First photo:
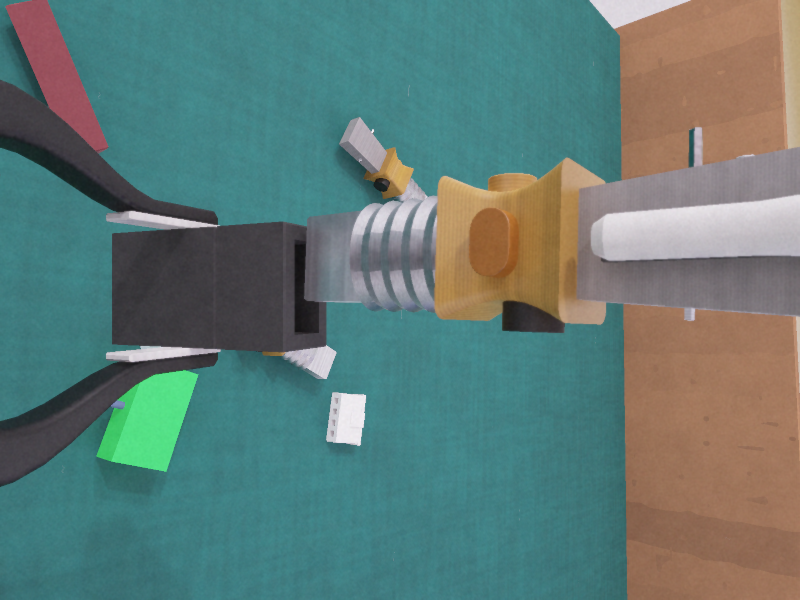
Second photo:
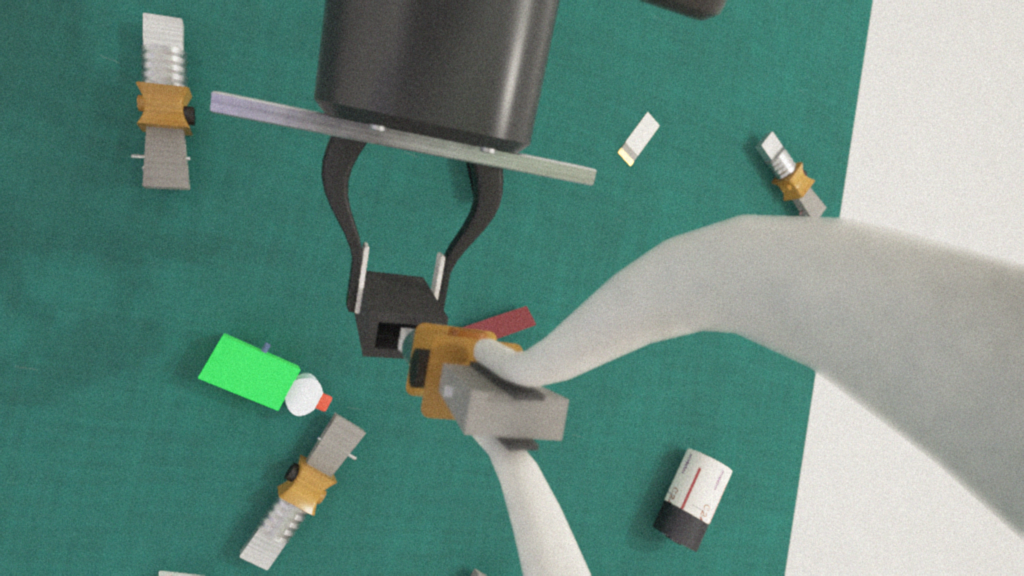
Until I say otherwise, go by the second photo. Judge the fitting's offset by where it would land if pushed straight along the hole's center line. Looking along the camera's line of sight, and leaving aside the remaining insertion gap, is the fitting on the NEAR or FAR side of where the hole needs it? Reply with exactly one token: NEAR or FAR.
FAR
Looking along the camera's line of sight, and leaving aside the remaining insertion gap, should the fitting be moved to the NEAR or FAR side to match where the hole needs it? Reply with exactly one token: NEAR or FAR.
NEAR
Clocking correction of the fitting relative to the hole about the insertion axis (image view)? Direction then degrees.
CCW 3 deg
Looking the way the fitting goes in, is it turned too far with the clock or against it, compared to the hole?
With it
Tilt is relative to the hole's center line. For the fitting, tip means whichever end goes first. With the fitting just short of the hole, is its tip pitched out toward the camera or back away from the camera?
Back away from the camera
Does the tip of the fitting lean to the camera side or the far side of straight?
It leans to the far side, by 11°.
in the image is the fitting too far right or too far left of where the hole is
too far right
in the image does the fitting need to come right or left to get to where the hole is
left
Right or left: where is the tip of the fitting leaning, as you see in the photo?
left
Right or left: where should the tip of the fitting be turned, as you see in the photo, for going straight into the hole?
right
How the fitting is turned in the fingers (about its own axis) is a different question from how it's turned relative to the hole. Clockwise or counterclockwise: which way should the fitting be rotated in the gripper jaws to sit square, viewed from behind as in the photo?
Counterclockwise
